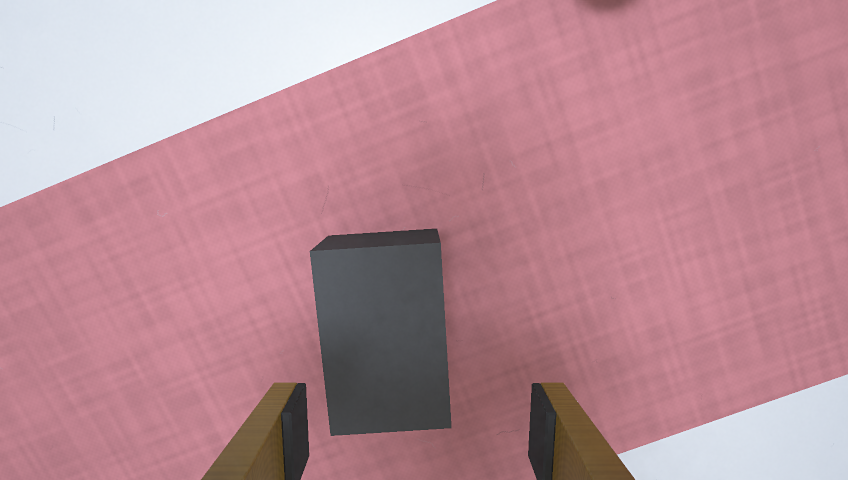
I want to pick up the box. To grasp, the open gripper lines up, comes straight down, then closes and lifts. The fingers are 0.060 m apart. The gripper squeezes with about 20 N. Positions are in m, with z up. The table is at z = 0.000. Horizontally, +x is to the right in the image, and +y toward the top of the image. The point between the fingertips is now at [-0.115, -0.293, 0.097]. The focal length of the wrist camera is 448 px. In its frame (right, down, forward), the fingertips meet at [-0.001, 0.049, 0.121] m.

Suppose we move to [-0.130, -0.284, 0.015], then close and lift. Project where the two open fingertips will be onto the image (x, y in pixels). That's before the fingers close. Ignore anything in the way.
[318, 294] and [452, 294]

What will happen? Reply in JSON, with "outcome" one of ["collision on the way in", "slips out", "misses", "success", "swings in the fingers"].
{"outcome": "success"}

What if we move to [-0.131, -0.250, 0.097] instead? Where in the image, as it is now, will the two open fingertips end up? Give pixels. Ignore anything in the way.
[234, 262] and [472, 263]

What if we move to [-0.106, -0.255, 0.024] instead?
[366, 235] and [511, 235]

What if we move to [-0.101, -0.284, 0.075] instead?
[368, 352] and [558, 352]

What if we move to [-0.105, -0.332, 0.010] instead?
[375, 388] and [501, 388]

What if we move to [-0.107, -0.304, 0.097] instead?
[338, 455] and [556, 455]

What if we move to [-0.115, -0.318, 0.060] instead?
[336, 423] and [502, 423]

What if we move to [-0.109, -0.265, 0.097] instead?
[325, 318] and [556, 318]
